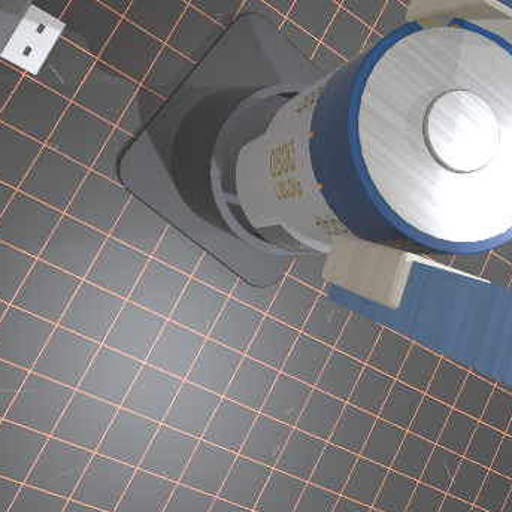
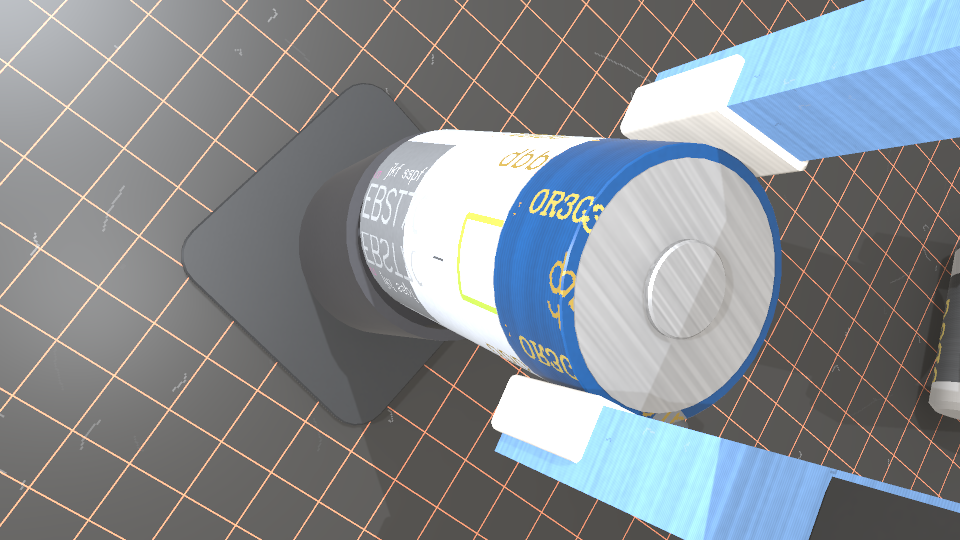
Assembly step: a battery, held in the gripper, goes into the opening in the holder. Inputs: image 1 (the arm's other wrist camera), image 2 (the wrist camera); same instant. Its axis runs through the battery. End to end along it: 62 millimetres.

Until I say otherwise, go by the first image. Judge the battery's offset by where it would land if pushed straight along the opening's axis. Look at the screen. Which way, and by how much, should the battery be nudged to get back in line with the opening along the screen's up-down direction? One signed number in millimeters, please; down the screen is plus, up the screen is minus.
-1.3 mm
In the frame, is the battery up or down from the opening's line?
It's down from the line in the frame.
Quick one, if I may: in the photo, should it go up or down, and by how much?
Up, 1.3 mm
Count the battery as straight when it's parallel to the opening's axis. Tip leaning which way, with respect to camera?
Away from the camera.
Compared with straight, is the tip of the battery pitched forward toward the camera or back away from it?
The tip is pitched back away from the camera.
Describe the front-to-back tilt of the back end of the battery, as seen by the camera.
Leaning toward the camera
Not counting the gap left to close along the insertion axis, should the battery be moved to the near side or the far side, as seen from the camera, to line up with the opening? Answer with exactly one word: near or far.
near
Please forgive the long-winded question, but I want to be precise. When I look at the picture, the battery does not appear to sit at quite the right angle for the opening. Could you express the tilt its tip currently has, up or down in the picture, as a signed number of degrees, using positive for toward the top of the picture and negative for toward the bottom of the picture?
-10°
